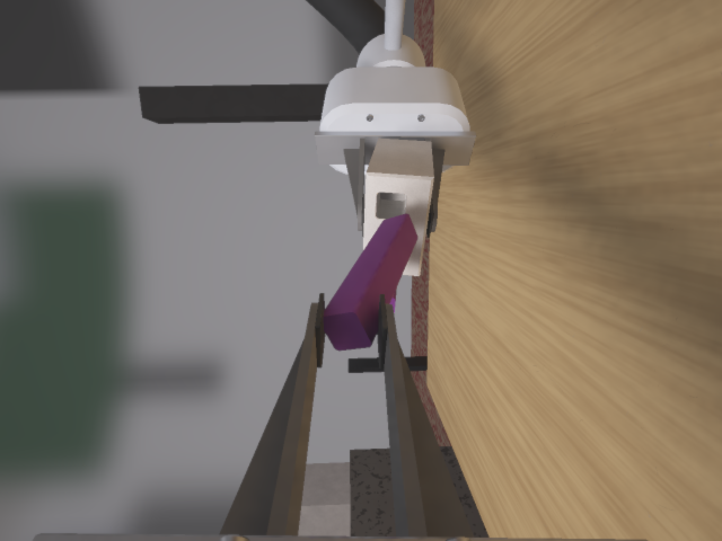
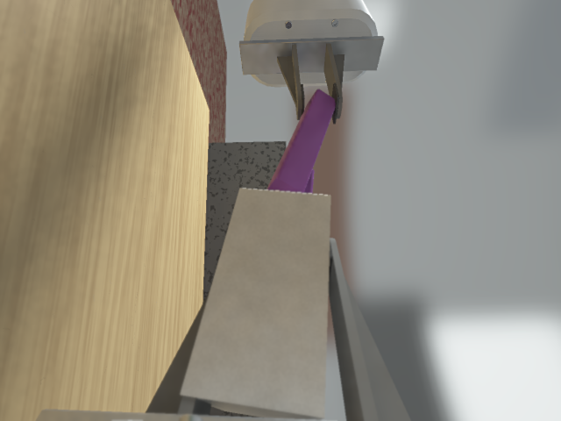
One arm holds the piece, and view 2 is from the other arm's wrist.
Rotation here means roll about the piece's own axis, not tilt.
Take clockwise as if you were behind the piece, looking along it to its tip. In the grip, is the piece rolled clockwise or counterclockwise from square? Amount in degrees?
Counterclockwise, 27 deg

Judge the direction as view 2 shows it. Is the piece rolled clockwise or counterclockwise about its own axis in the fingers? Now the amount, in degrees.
Clockwise, 27 deg

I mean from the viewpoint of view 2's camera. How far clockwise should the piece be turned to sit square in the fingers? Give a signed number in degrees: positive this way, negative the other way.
-27

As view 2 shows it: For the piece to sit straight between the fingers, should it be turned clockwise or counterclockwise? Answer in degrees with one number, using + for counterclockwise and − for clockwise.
27

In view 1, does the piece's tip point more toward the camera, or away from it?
Away
